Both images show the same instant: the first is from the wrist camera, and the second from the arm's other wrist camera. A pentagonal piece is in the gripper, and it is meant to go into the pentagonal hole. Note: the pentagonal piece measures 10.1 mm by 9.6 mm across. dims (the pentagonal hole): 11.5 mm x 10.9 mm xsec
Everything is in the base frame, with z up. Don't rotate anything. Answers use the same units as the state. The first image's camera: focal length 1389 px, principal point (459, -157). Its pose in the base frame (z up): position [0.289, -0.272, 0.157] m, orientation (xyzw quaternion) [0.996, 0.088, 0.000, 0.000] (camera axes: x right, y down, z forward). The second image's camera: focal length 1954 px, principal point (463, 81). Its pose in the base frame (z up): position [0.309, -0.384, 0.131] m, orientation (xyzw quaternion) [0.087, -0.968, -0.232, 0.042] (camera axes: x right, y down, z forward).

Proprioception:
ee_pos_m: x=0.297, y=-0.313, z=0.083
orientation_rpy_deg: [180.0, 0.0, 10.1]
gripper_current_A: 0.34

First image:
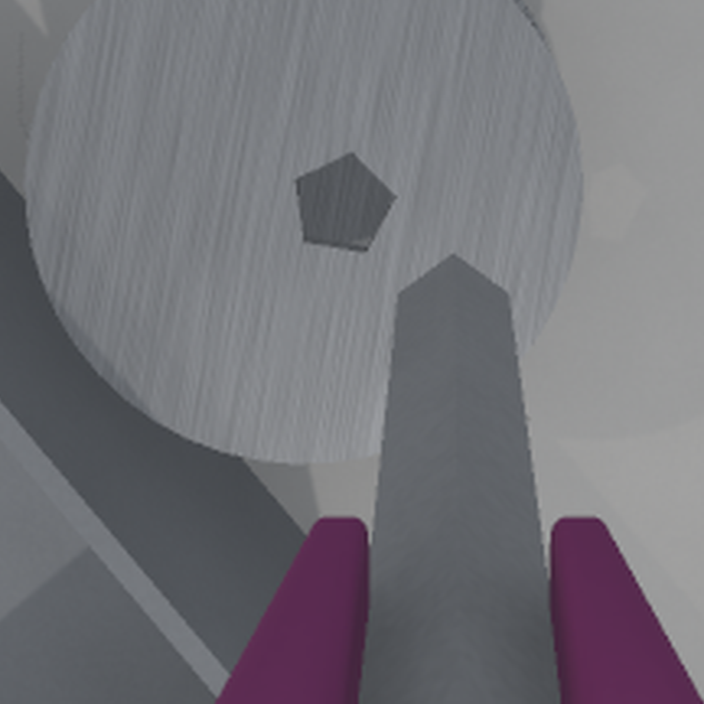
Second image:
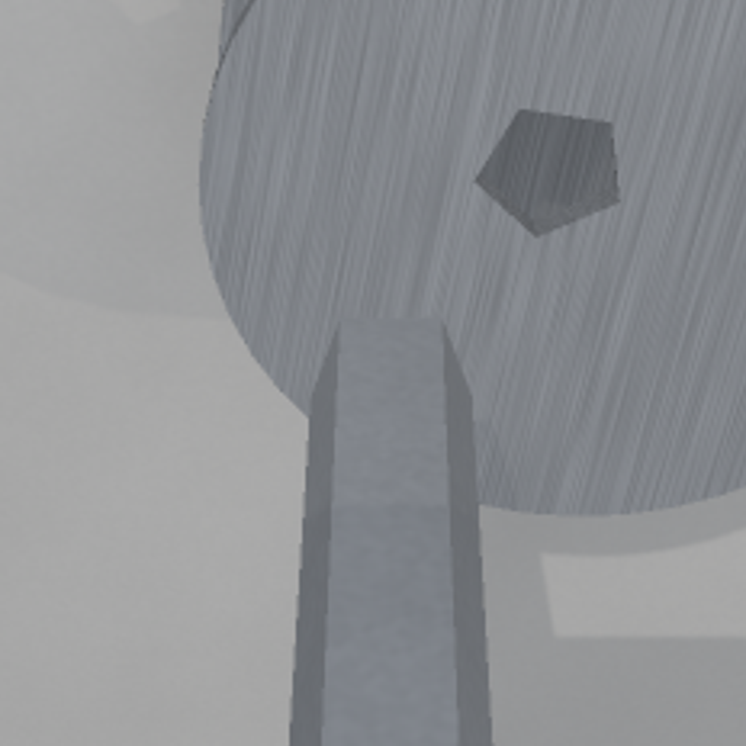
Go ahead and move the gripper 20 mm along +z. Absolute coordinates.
x=0.297, y=-0.313, z=0.103
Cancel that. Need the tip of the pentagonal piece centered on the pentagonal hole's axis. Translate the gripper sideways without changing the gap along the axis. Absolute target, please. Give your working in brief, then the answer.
Now at x=0.297, y=-0.313, z=0.083
Move by x=-0.013, y=0.000, z=0.000
x: 0.297 - 0.013 = 0.284
y: -0.313 + 0.000 = -0.313
z: 0.083 + 0.000 = 0.083
Answer: x=0.284, y=-0.313, z=0.083
